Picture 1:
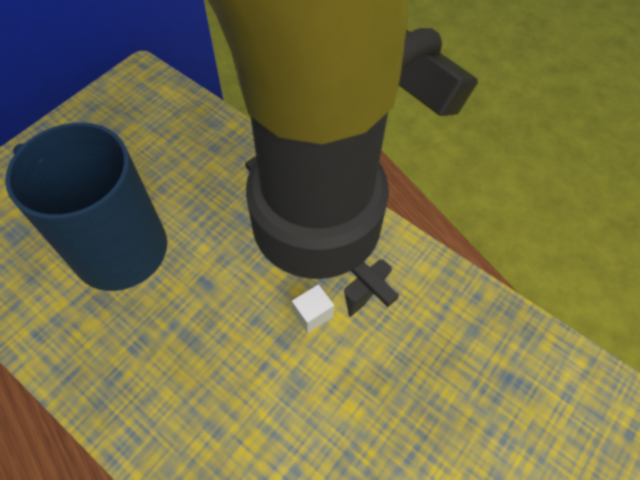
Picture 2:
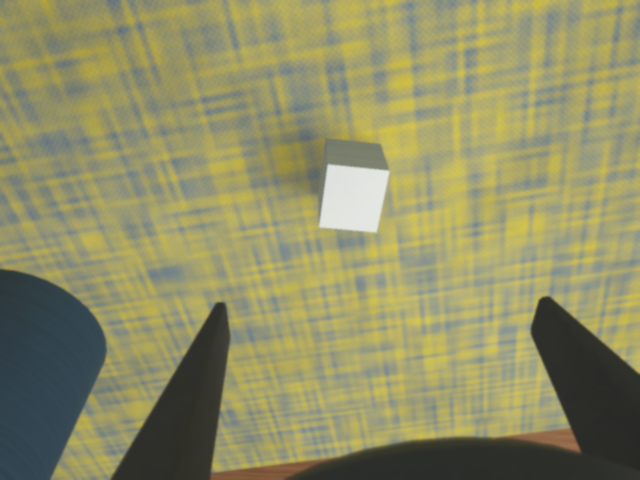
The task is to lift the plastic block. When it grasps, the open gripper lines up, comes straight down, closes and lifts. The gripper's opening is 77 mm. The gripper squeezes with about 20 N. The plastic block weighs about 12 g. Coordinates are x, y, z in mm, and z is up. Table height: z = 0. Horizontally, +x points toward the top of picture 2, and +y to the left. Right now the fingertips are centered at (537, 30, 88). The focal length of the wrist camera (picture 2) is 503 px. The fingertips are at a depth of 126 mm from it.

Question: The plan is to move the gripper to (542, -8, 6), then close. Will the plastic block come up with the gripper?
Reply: No

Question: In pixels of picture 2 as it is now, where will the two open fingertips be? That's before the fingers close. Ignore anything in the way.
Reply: (357, 165) and (555, 162)
